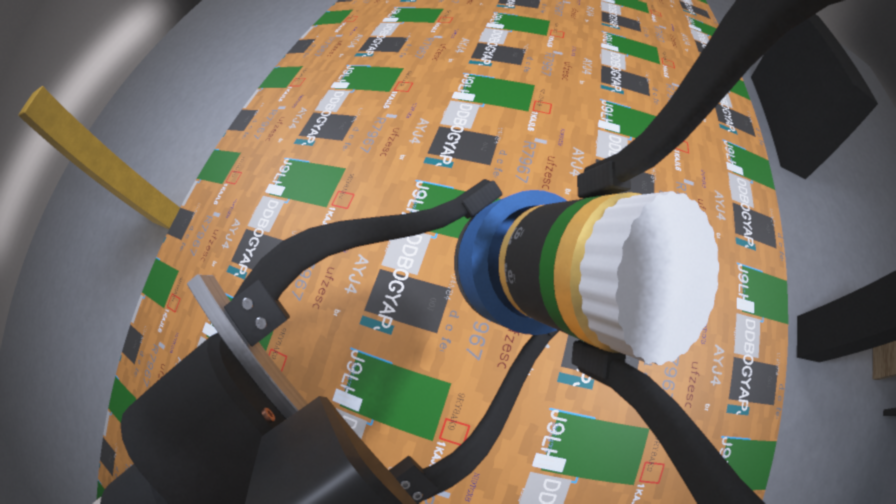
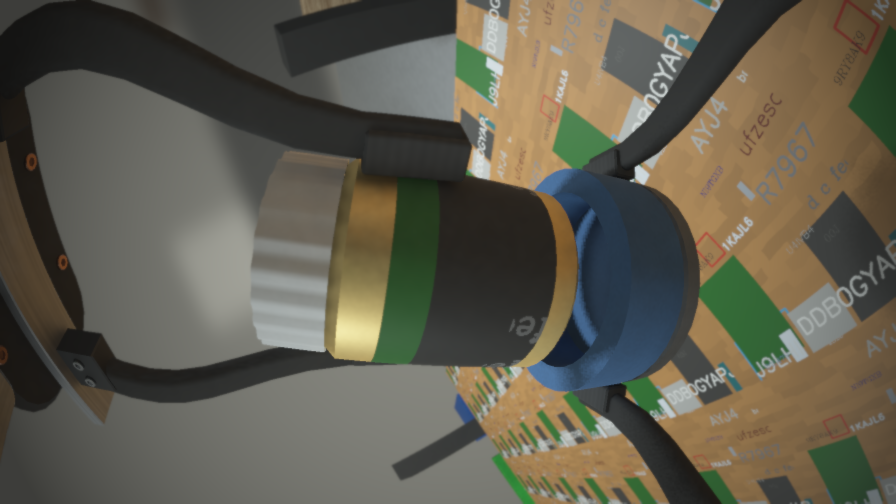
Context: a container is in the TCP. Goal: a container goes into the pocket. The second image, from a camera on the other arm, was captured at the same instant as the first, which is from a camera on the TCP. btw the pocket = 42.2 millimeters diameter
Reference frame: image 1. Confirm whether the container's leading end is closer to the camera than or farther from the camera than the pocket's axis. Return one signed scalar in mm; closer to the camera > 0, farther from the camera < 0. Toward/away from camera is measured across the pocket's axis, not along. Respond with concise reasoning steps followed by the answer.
Image 1: leading end at (549, 262), pocket at (540, 262)
Image 2: leading end at (530, 279), pocket at (553, 279)
Let g be the gap along the axis, d the offset away from image 1's camera, and s the offset downward in image 1
s ≈ 0.0 mm
In image 1 it looks 2.9 mm out along the axis: 0.5 g + 0.87 d = 2.9
In image 2 it looks 5.4 mm out along the axis: 0.85 g + 0.43 d - 0.31 s = 5.4
Solving: g = 6.6 mm, d = -0.4 mm
Final answer: 0.4
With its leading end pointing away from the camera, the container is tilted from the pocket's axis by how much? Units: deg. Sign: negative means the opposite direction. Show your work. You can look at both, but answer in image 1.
If it were straight, the container would be seen about 31° from end-on
It's seen about 32° from end-on
Its back end leans 32 - 31 = 1° farther from the camera, so its leading end points closer to the camera
Final answer: -1
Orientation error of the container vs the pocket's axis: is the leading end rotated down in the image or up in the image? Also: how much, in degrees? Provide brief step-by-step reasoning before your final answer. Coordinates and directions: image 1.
Leading end at (549, 262)
50 mm back along its center line: (657, 277)
If it were straight, that would be at (656, 261)
The difference has a component of 15.6 px down in the image
At about 4.35 px/mm, that's 15.6 / 4.35 = 3.6 mm
Its back end leans asin(3.6 / 50) = 4° that way, so its leading end points up in the image
Final answer: up, 4°
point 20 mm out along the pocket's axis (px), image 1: (571, 262)
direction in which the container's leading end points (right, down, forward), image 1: [-0.27, -0.05, 0.96]
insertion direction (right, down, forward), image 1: [-0.26, 0.02, 0.97]
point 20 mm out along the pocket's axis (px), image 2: (476, 276)
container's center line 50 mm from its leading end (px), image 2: (305, 251)
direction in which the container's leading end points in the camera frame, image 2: [0.95, 0.13, 0.29]
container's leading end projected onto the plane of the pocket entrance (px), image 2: (554, 280)
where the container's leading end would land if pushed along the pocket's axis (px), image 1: (539, 262)
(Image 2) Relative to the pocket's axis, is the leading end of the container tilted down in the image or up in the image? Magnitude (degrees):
down, 4°
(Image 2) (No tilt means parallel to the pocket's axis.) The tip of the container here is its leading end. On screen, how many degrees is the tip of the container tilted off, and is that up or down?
4°, down
